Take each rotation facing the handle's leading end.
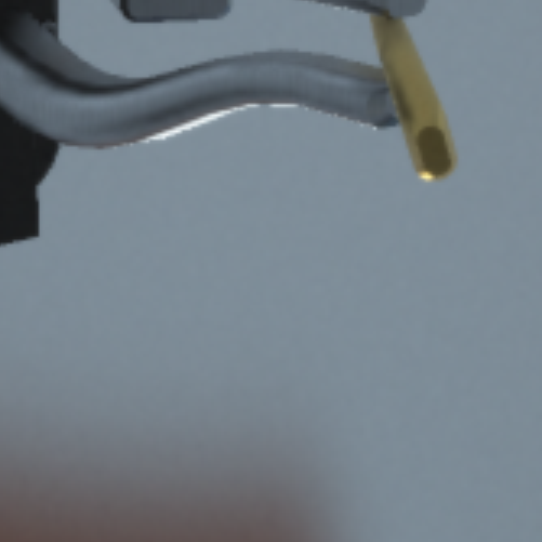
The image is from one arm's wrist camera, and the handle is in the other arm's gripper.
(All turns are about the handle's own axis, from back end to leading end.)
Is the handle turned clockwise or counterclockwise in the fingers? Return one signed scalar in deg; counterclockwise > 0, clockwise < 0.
16.2
